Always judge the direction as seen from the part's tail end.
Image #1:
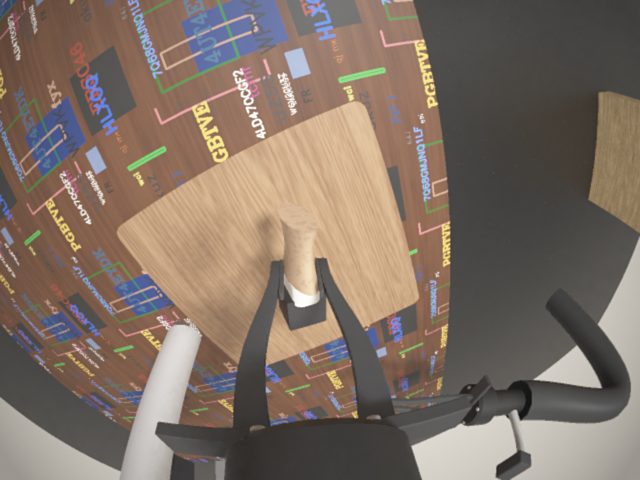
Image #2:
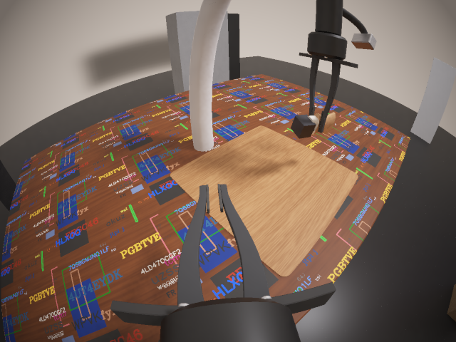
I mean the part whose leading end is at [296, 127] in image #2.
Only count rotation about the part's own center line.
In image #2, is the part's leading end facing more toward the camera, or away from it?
Toward

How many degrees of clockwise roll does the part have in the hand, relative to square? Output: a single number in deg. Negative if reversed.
-16.6
